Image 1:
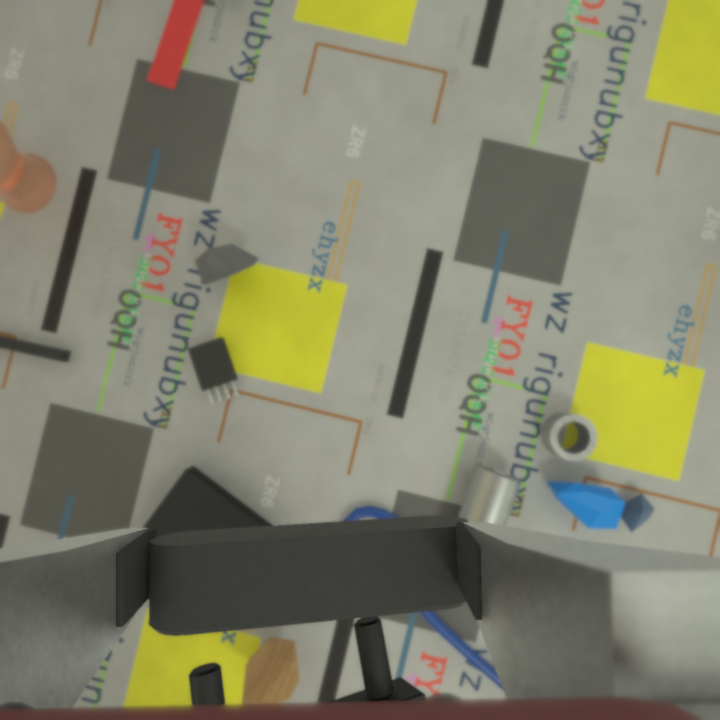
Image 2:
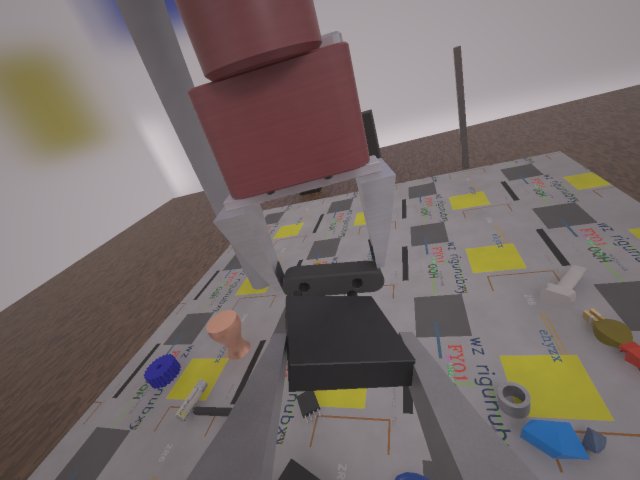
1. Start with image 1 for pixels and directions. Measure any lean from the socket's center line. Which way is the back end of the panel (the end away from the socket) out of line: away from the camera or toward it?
Toward it

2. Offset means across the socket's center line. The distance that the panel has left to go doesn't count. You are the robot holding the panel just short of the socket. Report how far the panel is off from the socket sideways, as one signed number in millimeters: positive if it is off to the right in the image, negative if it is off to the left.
-4 mm

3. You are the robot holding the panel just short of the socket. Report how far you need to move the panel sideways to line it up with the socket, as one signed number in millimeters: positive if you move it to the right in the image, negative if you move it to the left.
+4 mm

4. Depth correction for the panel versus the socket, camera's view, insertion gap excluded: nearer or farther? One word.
nearer

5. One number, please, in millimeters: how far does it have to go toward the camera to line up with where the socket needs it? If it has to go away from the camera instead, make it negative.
+2 mm

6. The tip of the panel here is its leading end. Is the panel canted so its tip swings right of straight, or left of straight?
Left

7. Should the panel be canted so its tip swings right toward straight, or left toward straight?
Right

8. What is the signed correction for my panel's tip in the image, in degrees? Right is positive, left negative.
8°
